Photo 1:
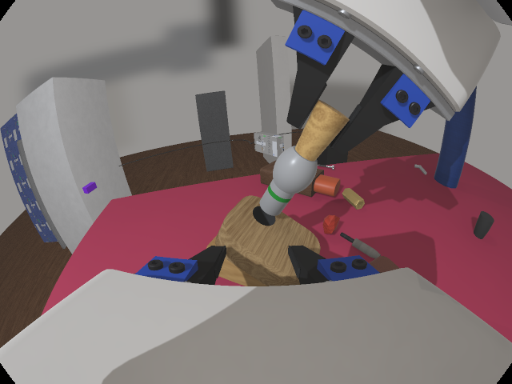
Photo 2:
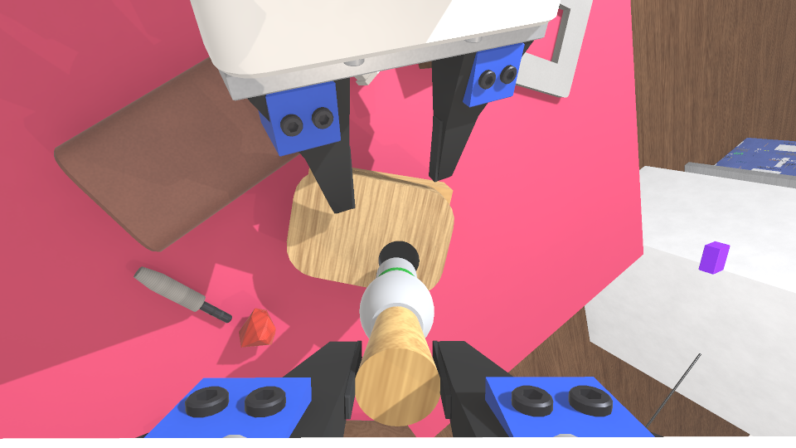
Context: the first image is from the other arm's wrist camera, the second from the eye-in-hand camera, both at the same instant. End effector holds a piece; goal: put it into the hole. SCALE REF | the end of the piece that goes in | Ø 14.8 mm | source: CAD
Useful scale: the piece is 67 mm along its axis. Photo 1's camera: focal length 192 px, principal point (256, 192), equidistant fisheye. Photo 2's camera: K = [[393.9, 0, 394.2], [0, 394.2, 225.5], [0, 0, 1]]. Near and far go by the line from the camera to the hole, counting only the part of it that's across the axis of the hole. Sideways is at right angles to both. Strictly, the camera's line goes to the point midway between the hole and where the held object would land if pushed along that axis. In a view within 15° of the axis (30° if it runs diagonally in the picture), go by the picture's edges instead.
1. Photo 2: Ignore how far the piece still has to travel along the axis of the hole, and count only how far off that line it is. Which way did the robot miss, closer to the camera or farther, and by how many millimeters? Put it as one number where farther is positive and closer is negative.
+4.6 mm
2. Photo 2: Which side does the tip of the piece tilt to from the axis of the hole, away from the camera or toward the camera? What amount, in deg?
0°
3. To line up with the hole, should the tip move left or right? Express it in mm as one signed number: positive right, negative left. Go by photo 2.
1.0
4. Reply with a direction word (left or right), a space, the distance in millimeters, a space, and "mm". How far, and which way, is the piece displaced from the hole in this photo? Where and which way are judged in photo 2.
left 1.0 mm
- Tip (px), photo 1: (270, 206)
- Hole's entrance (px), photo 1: (264, 215)
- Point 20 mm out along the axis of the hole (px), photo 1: (279, 192)
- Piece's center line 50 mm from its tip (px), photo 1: (314, 138)
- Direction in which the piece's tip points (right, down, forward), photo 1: [-0.39, 0.69, 0.60]
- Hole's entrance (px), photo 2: (398, 260)
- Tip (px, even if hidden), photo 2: (396, 276)
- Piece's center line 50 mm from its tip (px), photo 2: (397, 344)
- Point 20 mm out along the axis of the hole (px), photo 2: (399, 278)
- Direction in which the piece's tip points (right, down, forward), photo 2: [0.00, -0.21, 0.98]
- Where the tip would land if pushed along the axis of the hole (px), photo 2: (396, 272)
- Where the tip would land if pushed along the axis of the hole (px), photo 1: (267, 211)
